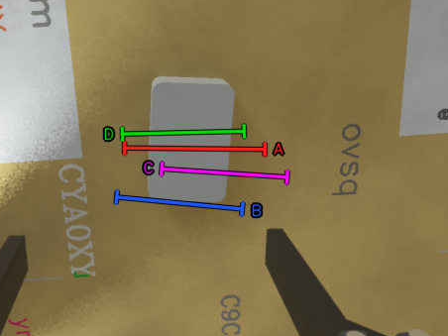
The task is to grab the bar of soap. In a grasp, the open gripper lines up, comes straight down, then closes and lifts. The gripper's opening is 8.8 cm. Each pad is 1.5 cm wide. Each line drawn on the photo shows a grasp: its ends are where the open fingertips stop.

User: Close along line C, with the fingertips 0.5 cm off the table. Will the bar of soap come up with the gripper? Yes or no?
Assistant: No
